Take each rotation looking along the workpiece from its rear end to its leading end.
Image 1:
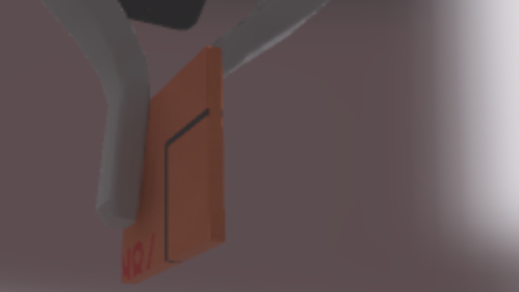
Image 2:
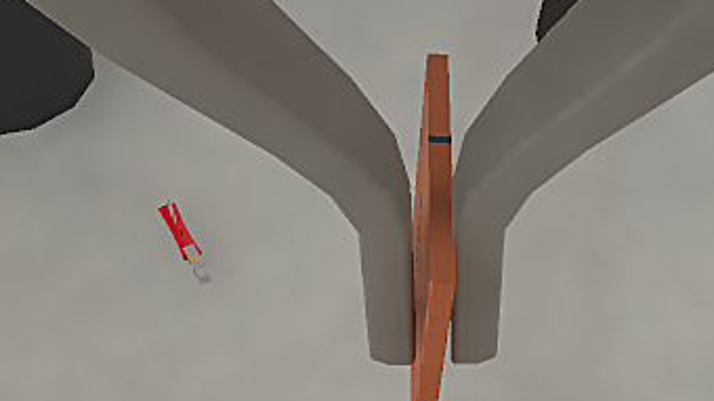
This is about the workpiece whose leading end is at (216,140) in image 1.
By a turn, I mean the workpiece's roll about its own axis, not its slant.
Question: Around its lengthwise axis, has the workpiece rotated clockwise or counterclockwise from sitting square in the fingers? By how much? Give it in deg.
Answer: 6° clockwise
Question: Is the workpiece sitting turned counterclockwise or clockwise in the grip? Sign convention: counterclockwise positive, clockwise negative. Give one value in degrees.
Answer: -6
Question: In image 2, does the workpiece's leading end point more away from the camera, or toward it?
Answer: away
